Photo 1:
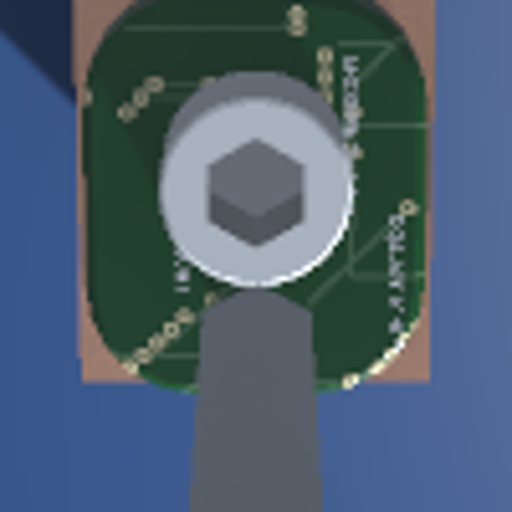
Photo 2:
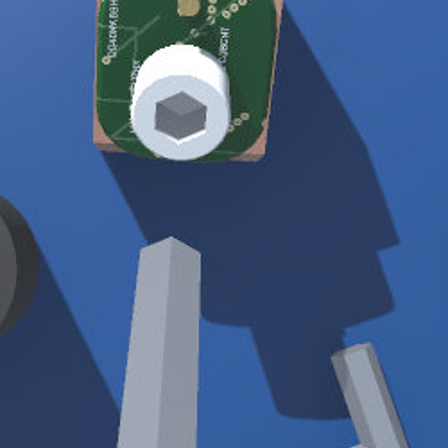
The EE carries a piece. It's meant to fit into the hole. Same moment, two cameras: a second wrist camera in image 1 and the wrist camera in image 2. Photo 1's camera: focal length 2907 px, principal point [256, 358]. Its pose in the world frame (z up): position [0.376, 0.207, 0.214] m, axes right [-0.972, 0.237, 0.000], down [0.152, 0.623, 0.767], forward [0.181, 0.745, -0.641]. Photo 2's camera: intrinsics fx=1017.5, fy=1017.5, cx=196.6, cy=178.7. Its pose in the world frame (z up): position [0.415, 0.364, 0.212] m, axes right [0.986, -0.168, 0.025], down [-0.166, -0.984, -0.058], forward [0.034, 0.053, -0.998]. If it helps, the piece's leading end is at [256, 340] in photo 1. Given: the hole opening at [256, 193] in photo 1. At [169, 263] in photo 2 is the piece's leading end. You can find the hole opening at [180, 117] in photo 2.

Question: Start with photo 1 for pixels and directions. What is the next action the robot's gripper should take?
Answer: It's lined up and straight, so slide it straight in.
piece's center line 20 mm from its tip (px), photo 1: [256, 429]
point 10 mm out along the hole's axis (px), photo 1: [256, 222]
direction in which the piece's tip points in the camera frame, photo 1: [0.00, -0.30, 0.96]
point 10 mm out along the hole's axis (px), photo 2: [178, 145]
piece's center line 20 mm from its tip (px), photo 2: [162, 363]
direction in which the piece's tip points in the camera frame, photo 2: [0.02, -0.49, 0.87]
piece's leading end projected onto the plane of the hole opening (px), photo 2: [180, 117]
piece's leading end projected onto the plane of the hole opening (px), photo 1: [256, 194]
